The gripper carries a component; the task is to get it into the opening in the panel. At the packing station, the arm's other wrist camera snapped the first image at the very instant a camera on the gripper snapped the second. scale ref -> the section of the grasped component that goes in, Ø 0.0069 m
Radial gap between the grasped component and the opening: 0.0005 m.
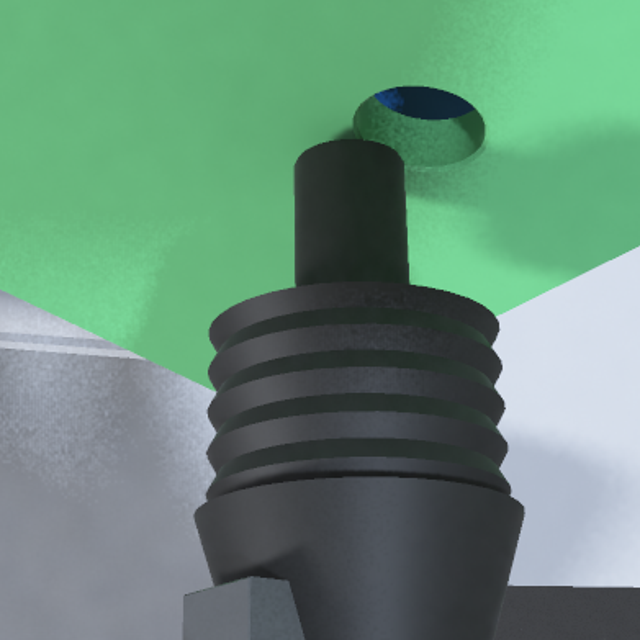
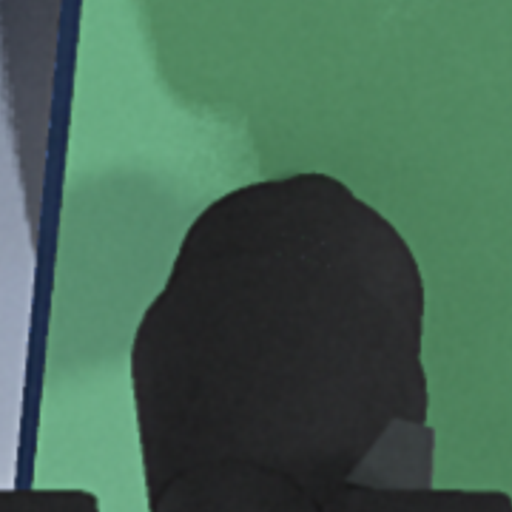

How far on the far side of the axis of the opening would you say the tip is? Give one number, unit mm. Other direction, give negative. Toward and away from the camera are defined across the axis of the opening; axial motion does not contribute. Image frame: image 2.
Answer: -4.1
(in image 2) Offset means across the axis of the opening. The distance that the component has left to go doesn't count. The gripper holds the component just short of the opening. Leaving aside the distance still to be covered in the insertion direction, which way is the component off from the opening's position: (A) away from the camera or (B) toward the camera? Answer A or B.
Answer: B
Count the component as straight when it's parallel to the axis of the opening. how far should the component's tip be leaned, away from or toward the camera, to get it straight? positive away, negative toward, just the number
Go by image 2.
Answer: -7°
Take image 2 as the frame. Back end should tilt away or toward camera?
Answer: away
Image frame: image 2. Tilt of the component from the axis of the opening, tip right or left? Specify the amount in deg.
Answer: Right, 12°
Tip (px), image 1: (348, 162)
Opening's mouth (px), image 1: (420, 130)
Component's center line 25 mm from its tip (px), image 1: (359, 570)
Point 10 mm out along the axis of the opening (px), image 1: (402, 267)
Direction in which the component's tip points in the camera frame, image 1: [-0.01, -0.91, 0.42]
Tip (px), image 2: (315, 211)
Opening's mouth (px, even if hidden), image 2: (283, 254)
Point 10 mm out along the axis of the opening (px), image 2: (297, 338)
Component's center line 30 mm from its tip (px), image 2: (256, 469)
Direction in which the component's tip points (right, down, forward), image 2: [0.24, -0.30, 0.92]
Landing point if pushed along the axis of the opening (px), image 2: (314, 204)
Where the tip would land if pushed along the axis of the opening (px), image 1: (350, 151)
